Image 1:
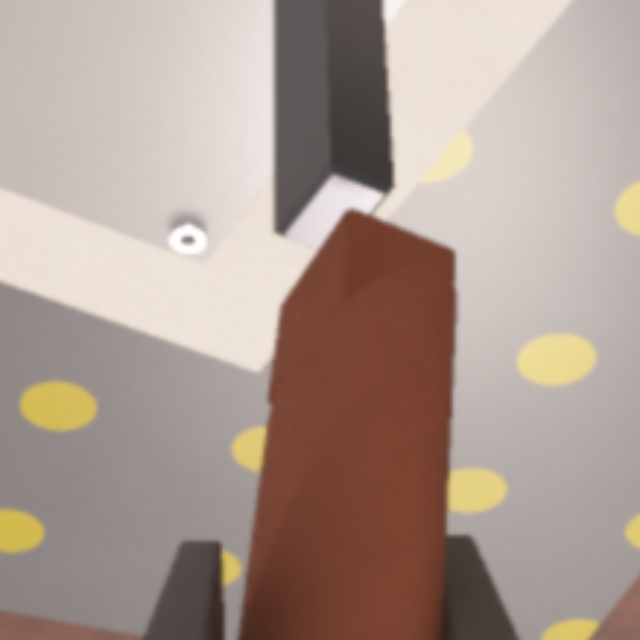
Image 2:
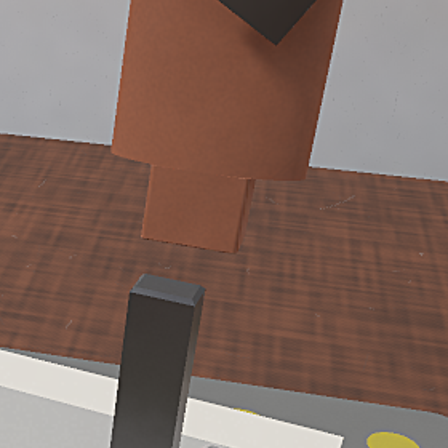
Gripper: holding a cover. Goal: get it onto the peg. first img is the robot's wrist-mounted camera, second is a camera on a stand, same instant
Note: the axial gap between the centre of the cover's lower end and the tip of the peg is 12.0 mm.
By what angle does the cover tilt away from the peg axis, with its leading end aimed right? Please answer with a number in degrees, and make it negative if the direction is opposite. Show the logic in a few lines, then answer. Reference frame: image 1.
Leading end at (366,279)
30 mm back along its center line: (346,495)
If it were straight, that would be at (377,506)
The difference has a component of 30.5 px left
At about 10.34 px/mm, that's 30.5 / 10.34 = 2.9 mm
Its back end leans asin(2.9 / 30) = 6° that way, so its leading end points right
So: 6
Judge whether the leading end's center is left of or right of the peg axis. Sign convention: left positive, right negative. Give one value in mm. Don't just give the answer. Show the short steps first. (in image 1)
Leading end at (366,279), peg at (333,215)
Gap along the axis ≈ 12.0 mm
Pushed straight on, it lands at (363,200)
Its miss has a component of 30.0 px right
Scale that way ≈ 8.92 px/mm
Offset = 30.0 / 8.92 = 3.4 mm
So: -3.4
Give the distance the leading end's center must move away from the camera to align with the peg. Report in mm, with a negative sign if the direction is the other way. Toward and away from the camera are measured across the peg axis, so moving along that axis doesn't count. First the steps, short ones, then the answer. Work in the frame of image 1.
Image 1: leading end at (366,279), peg at (333,215)
Image 2: leading end at (193,237), peg at (168,286)
Let g be the gap along the axis, d the offset away from image 1's camera, and s the offset to the right in image 1
s ≈ 3.4 mm
In image 1 it looks 6.9 mm out along the axis: 0.71 g + 0.7 d - 0.01 s = 6.9
In image 2 it looks 9.7 mm out along the axis: 0.9 g - 0.15 d - 0.41 s = 9.7
Solving: g = 12.0 mm, d = -2.2 mm
So: 2.2
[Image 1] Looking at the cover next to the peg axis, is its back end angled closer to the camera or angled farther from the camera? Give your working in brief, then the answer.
Leading end at (366,279)
30 mm back along its center line: (346,495)
If it were straight, that would be at (377,506)
The difference has a component of 9.7 px closer to the camera
At about 6.21 px/mm, that's 9.7 / 6.21 = 1.6 mm
Its back end leans asin(1.6 / 30) = 3° that way, so its leading end points farther from the camera
So: Closer
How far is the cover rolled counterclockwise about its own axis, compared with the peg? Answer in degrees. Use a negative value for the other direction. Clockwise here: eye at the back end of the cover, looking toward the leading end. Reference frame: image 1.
4
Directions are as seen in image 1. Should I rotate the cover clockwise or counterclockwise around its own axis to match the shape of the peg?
Clockwise
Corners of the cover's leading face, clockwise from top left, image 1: (348,203), (459,249), (383,350), (277,307)
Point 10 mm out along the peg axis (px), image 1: (335,281)
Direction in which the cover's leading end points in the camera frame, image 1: [0.10, -0.68, 0.73]
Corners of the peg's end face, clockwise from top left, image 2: (145,273), (200,285), (192,299), (135,286)
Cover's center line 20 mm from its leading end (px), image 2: (211,132)
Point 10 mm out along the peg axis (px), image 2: (174,239)
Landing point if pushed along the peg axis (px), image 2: (184,293)
